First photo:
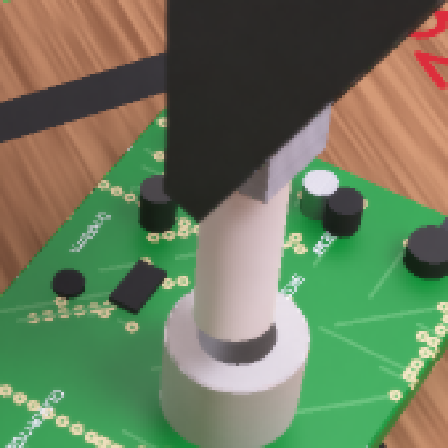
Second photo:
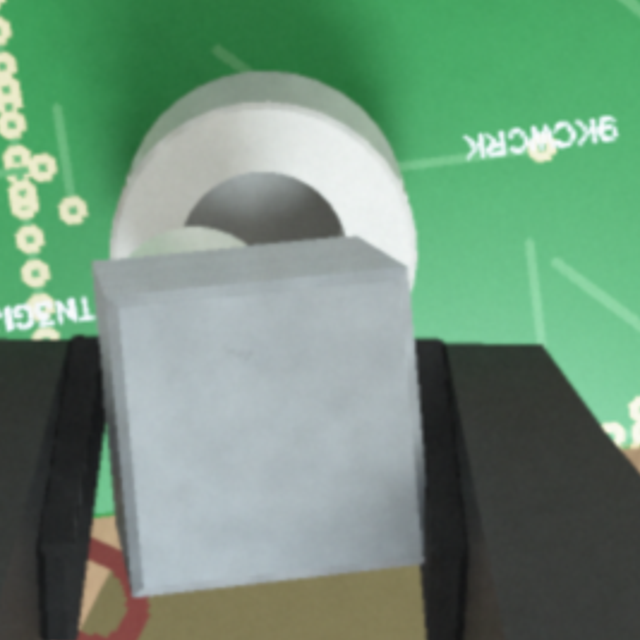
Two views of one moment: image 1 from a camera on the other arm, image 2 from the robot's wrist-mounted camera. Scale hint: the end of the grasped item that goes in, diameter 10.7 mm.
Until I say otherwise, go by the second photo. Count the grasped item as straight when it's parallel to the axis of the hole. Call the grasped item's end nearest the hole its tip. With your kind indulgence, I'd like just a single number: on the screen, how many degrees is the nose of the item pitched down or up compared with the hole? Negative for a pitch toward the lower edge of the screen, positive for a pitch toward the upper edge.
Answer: -7°
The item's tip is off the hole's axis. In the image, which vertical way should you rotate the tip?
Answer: Up
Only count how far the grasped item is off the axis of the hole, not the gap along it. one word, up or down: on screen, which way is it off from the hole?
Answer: down
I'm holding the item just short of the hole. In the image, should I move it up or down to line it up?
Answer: up
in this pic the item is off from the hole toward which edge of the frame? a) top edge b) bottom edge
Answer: b
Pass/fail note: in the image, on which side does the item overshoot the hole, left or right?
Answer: Left
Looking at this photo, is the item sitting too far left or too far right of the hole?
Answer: It's sitting too far left.
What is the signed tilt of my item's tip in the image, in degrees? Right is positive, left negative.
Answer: -7°
